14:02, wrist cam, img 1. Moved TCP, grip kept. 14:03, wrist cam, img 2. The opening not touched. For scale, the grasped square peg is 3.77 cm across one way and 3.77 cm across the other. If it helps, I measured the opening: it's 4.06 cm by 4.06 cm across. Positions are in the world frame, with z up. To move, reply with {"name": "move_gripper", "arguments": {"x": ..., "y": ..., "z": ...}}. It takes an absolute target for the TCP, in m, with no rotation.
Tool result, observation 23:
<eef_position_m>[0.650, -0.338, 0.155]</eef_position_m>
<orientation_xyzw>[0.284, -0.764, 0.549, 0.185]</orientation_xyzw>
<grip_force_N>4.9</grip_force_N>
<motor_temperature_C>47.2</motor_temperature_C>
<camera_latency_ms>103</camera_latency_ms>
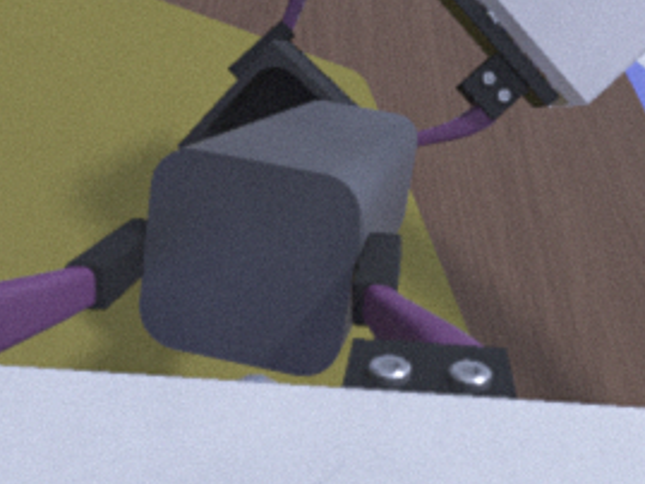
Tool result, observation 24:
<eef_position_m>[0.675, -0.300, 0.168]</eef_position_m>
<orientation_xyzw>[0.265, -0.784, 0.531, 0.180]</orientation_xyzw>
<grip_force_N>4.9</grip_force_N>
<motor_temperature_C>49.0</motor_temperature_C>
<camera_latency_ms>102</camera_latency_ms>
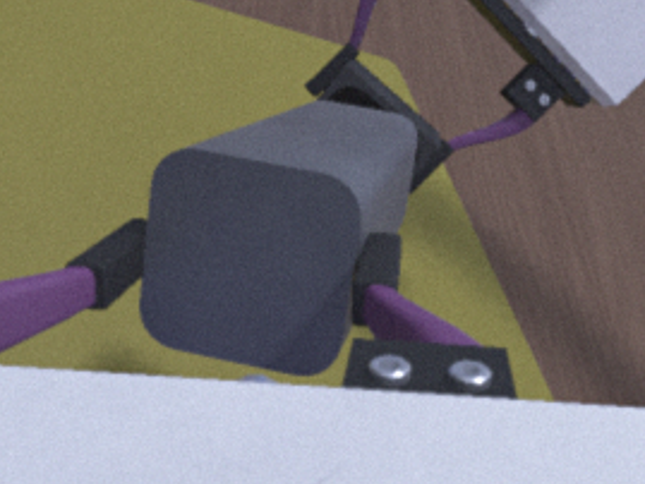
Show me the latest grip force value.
4.9 N

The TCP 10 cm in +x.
{"name": "move_gripper", "arguments": {"x": 0.775, "y": -0.300, "z": 0.168}}
